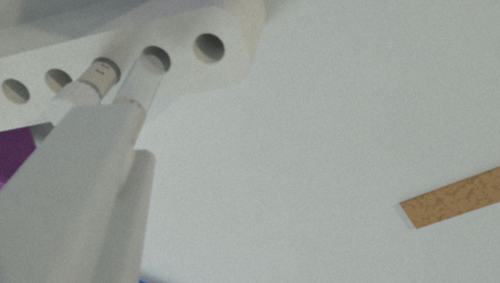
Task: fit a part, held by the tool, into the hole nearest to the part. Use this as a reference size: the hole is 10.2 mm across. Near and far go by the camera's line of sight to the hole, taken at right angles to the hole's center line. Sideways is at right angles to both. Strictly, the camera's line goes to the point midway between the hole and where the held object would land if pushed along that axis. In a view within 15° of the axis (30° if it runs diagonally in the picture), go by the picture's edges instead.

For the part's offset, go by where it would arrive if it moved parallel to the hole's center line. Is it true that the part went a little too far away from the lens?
No
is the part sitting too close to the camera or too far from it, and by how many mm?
too close to the camera, 2.6 mm
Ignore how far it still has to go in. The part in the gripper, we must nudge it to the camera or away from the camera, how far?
Away from the camera, 2.6 mm.
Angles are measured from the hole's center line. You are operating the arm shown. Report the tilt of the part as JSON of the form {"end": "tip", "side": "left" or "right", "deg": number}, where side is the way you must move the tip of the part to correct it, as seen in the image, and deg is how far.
{"end": "tip", "side": "right", "deg": 5}
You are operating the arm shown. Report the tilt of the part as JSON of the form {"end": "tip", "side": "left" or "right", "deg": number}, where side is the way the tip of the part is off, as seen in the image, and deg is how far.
{"end": "tip", "side": "left", "deg": 5}
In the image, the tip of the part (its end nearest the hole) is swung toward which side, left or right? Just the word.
left
